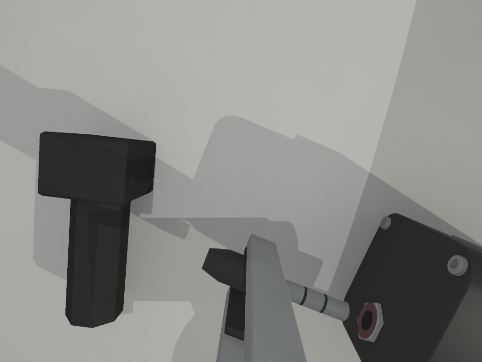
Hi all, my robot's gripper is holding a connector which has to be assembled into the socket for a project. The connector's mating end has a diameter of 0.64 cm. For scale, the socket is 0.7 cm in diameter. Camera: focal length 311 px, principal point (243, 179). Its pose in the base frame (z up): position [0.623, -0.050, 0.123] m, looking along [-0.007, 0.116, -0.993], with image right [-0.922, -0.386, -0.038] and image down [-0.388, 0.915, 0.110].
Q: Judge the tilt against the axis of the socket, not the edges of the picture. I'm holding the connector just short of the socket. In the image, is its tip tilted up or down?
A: Up
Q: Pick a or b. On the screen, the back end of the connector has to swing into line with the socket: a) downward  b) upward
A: b
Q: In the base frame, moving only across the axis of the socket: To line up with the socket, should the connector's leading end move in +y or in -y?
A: -y
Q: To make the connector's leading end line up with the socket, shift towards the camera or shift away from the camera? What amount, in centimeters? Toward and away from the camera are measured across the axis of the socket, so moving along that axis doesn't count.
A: Towards, 0.08 cm
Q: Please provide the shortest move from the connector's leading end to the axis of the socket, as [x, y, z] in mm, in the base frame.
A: [0.0, -0.6, 0.6]
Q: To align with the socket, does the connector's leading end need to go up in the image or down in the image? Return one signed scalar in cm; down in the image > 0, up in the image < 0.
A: -0.03
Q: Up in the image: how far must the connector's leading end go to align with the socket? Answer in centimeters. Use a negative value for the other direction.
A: 0.03
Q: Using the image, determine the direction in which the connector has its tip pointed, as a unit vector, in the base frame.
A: [-1.00, -0.02, -0.02]
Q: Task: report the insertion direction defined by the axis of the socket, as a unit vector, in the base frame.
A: [-1.00, 0.00, 0.00]
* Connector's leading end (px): (346, 312)
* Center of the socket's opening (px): (366, 320)
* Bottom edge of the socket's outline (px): (364, 330)
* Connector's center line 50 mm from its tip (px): (214, 261)
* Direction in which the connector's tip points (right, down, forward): [0.93, 0.37, 0.02]
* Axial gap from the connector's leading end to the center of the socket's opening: 0.71 cm
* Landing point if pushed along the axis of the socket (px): (365, 320)
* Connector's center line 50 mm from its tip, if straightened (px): (215, 257)
